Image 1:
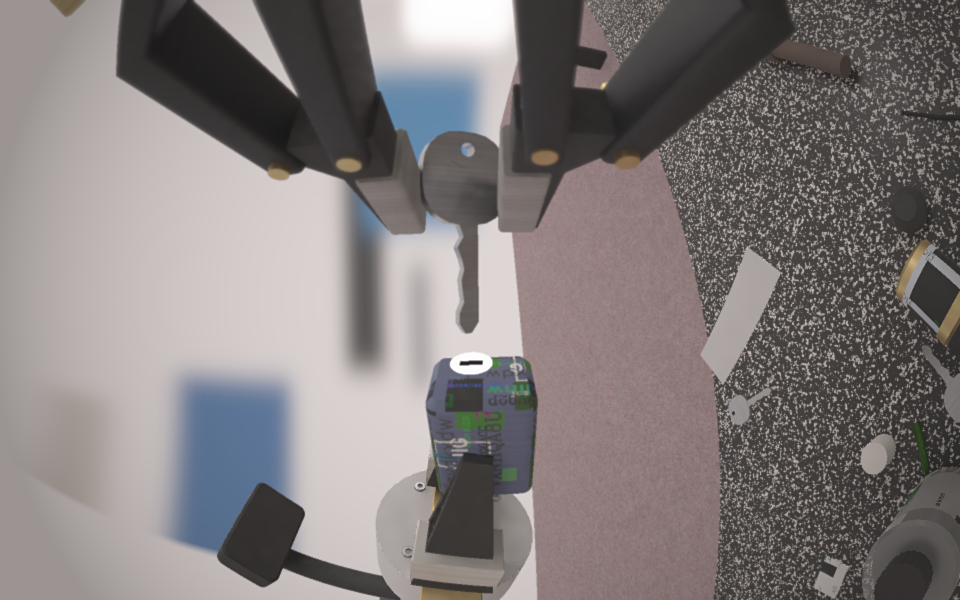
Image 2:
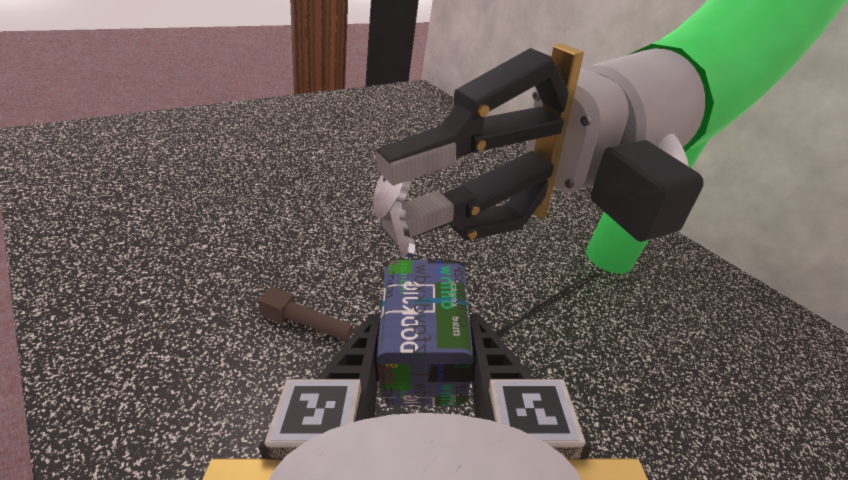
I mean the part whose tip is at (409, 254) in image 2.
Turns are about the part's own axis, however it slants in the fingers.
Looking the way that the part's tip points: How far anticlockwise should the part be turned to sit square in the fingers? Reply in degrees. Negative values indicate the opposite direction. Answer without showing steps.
-31
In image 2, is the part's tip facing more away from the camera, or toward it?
toward
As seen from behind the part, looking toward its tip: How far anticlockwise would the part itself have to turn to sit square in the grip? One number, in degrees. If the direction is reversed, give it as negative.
-31
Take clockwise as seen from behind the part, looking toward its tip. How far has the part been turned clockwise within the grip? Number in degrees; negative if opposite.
-31
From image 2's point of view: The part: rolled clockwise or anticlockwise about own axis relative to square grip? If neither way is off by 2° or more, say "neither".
clockwise
